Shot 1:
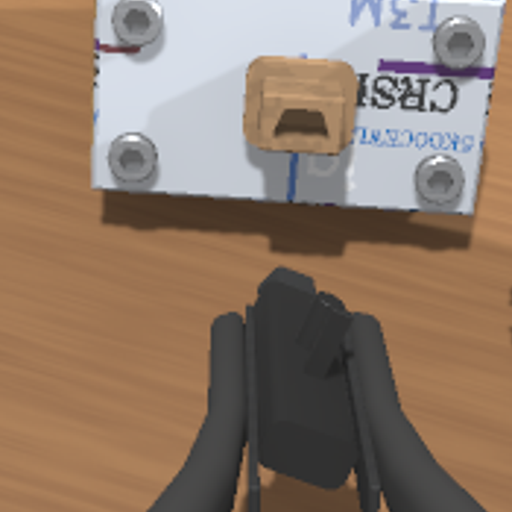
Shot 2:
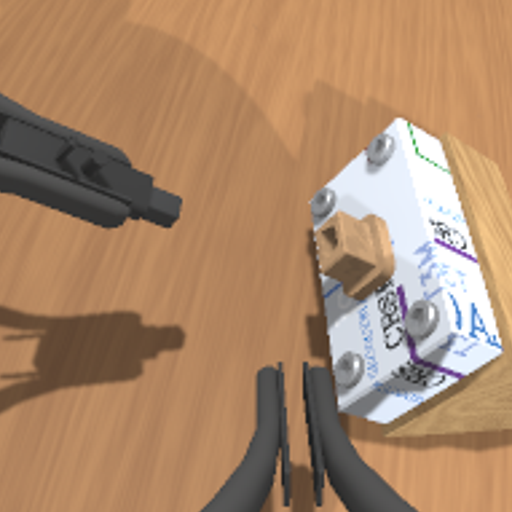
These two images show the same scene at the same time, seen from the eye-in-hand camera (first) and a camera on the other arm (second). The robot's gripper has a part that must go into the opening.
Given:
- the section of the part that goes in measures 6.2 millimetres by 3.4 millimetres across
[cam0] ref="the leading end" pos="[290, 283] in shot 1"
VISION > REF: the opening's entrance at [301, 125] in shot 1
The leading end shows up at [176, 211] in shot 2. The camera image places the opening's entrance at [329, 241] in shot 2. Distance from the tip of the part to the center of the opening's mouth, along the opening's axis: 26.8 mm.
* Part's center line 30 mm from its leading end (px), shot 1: [305, 436]
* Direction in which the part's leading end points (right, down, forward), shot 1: [0.00, -0.37, 0.93]
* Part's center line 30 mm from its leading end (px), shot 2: [15, 147]
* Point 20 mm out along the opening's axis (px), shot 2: [237, 201]
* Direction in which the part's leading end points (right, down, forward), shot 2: [0.80, 0.29, 0.52]
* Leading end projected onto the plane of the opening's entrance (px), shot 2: [299, 260]
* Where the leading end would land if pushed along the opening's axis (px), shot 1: [284, 190]
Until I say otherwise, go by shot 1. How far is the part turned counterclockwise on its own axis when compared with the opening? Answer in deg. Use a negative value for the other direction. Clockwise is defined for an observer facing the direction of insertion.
-18.4
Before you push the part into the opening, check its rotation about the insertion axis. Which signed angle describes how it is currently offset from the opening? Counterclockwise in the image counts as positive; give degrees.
-18.4°
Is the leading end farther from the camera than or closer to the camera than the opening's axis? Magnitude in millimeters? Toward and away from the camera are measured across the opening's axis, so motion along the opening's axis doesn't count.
Farther, 8.3 mm
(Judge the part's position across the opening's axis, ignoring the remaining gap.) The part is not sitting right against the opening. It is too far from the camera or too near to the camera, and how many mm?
Too far from the camera, by 8.3 mm.
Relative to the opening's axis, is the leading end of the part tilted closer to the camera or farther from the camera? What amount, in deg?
Farther, 1.1 deg
